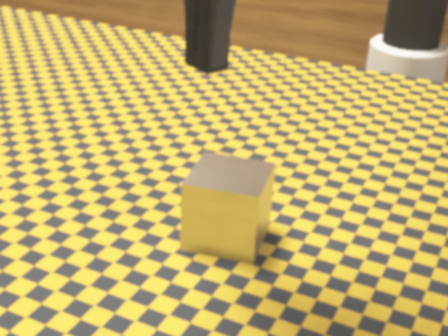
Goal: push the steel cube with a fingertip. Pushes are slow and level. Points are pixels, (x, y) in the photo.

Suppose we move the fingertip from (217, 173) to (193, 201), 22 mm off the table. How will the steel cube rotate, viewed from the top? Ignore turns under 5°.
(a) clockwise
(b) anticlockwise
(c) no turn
b
